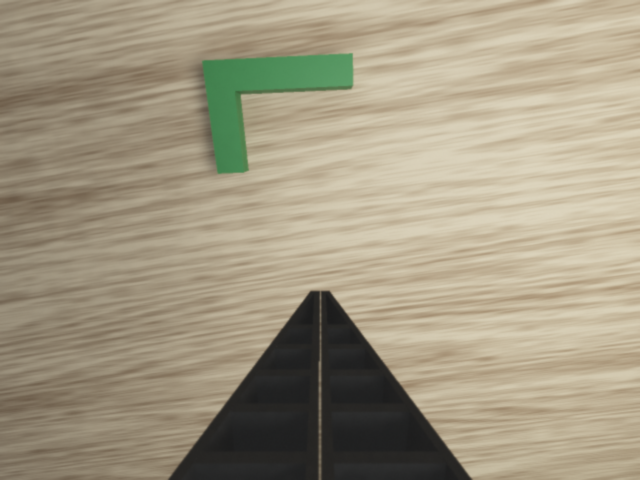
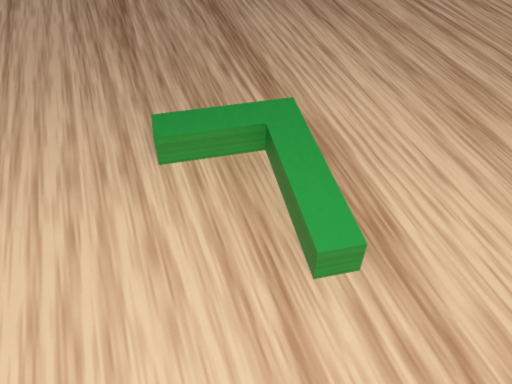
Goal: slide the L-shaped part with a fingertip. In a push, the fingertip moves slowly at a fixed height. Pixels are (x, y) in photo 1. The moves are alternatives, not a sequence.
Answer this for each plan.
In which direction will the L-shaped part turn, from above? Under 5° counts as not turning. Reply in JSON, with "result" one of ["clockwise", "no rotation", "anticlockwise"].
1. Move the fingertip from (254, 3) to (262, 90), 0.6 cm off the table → {"result": "no rotation"}
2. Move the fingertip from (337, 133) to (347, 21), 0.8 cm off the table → {"result": "anticlockwise"}
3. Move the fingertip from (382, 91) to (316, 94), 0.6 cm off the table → {"result": "no rotation"}
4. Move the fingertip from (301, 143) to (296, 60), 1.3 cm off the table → {"result": "anticlockwise"}
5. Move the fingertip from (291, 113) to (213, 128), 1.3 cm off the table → {"result": "clockwise"}
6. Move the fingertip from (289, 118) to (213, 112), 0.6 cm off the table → {"result": "clockwise"}
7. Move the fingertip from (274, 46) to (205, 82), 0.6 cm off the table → {"result": "anticlockwise"}
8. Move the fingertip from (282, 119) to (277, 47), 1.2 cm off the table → {"result": "anticlockwise"}
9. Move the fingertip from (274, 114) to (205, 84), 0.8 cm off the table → {"result": "clockwise"}
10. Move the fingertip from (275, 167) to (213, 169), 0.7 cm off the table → {"result": "clockwise"}
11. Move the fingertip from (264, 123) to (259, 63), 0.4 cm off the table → {"result": "no rotation"}
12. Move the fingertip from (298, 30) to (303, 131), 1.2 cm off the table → {"result": "clockwise"}
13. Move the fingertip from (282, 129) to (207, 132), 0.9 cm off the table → {"result": "clockwise"}
